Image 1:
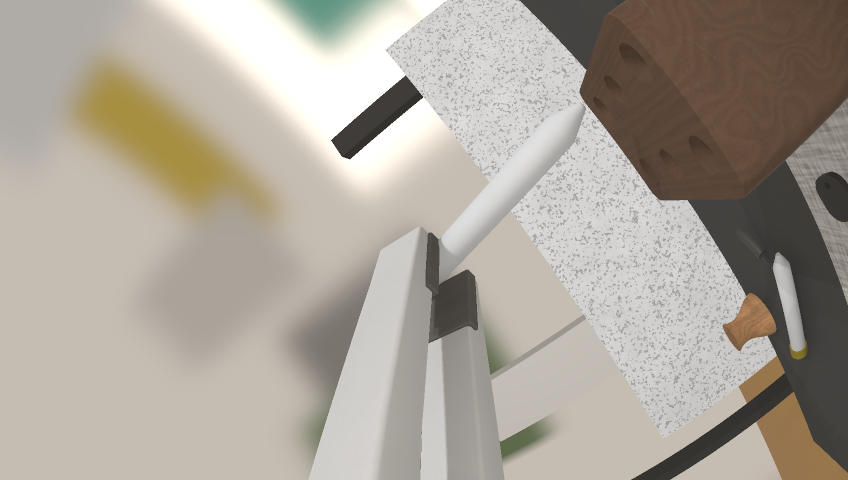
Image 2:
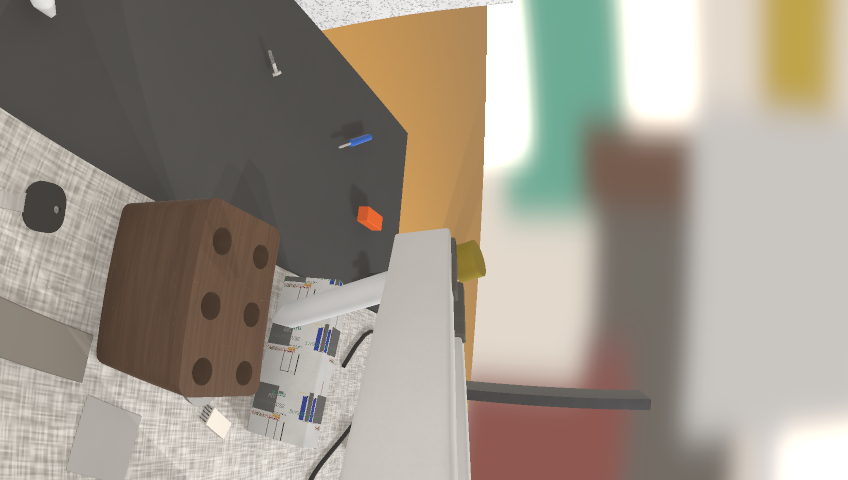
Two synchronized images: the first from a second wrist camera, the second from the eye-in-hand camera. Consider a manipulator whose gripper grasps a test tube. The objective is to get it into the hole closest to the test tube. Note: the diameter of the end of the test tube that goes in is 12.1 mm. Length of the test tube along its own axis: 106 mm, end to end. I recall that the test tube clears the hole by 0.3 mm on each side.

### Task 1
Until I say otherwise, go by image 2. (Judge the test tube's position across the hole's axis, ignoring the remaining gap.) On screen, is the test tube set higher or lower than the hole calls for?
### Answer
lower
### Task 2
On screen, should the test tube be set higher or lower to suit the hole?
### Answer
higher
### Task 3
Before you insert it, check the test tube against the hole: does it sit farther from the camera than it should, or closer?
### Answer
Farther
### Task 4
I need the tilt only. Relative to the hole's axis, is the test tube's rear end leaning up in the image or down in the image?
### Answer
up
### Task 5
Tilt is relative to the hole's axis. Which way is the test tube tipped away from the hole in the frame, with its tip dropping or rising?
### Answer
dropping
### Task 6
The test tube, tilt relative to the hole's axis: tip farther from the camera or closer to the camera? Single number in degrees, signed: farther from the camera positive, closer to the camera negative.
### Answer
+9
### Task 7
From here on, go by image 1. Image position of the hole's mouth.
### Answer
x=616, y=91
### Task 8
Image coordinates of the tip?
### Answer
x=582, y=105
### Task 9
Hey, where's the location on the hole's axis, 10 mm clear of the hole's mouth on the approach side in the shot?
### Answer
x=593, y=108
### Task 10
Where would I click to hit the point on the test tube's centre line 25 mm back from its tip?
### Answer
x=533, y=160
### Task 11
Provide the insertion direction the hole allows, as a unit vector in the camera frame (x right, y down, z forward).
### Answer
[0.77, -0.59, -0.26]
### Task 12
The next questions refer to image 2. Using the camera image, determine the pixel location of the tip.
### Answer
x=274, y=320
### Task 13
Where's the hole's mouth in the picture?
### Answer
x=251, y=314
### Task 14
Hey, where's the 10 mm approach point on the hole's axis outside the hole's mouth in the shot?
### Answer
x=267, y=316
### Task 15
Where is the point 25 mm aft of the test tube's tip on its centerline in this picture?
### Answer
x=312, y=308
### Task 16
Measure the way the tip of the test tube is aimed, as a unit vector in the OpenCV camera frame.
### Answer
[-0.88, 0.30, 0.35]
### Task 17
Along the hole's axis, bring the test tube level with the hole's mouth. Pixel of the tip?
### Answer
x=255, y=317
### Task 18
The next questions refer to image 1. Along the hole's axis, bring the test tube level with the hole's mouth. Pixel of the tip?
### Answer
x=611, y=83
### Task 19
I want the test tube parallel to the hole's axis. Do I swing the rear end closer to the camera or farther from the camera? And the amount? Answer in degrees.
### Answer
16 degrees closer
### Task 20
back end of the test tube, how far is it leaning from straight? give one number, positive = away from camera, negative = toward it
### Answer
+16°
